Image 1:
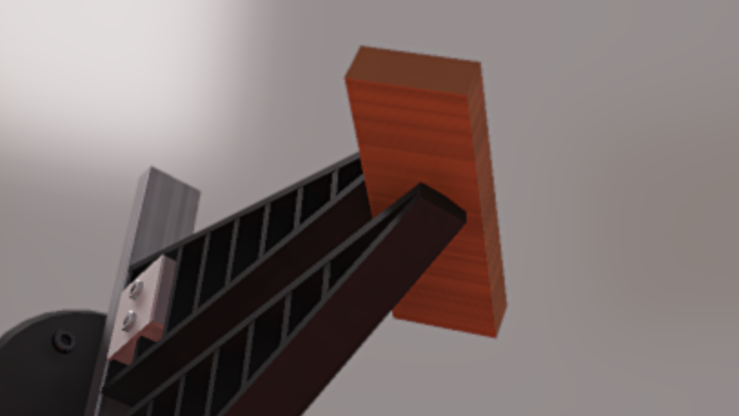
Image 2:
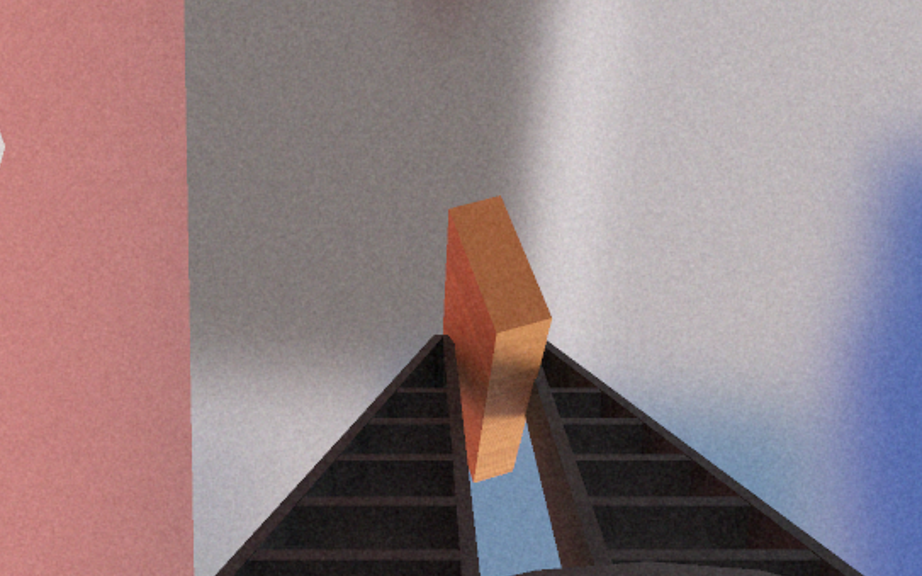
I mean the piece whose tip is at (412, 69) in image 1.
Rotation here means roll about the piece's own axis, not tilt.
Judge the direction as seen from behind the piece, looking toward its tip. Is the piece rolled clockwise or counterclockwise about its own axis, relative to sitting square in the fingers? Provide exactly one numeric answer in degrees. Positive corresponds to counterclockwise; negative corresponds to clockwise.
17
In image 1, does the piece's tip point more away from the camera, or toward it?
toward
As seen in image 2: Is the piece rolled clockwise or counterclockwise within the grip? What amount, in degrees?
counterclockwise, 17°
